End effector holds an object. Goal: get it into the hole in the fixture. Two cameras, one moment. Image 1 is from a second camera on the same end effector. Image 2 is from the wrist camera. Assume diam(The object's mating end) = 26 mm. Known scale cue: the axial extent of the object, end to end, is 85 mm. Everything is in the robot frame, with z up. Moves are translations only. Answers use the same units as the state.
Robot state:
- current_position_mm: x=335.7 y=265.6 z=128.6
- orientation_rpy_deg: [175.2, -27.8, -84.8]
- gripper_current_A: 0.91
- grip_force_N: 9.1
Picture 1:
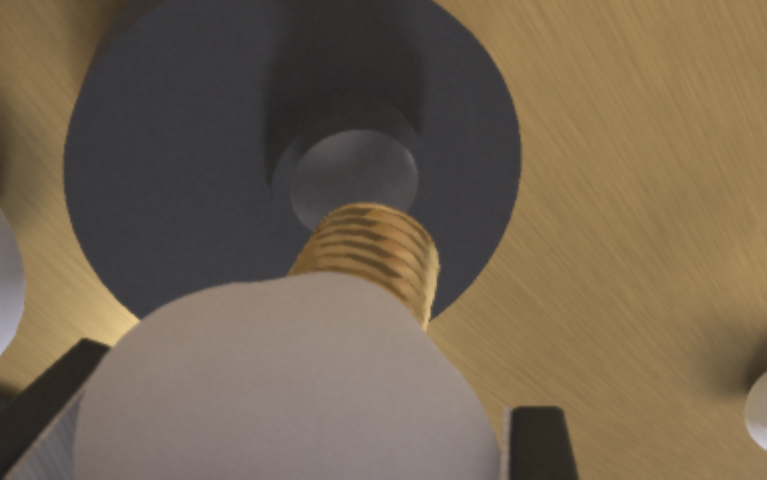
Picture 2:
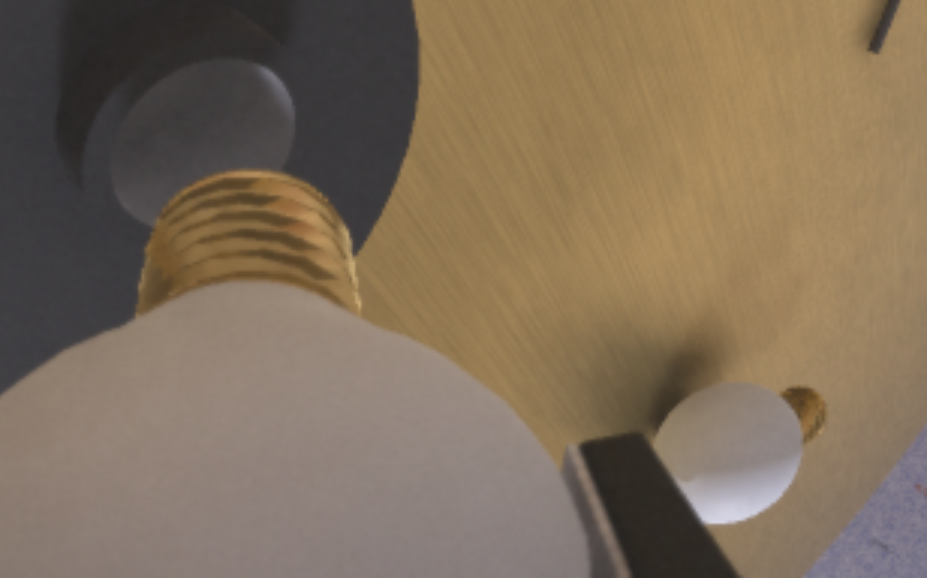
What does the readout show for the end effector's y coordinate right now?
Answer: 265.6 mm
